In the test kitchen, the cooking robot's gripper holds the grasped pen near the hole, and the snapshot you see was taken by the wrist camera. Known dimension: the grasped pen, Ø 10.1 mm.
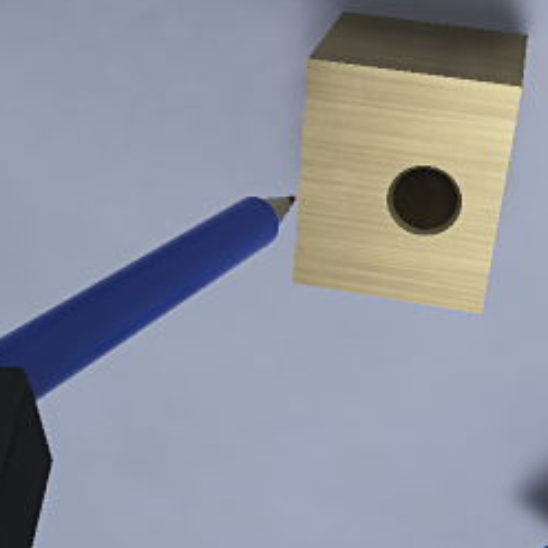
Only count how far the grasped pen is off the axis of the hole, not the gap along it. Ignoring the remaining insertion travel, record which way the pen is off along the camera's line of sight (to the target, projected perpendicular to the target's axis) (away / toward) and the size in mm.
Toward, 3.6 mm

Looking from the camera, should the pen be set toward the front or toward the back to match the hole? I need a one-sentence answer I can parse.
It should be set toward the back.

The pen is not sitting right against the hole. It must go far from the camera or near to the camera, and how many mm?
Far from the camera, by 3.6 mm.

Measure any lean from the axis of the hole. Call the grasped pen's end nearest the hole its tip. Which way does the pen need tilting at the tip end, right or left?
Left

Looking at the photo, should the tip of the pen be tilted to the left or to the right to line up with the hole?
To the left.

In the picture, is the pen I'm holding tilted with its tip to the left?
No

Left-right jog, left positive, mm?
-26.8 mm

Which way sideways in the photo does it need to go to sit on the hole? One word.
right

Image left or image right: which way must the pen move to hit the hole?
Image right
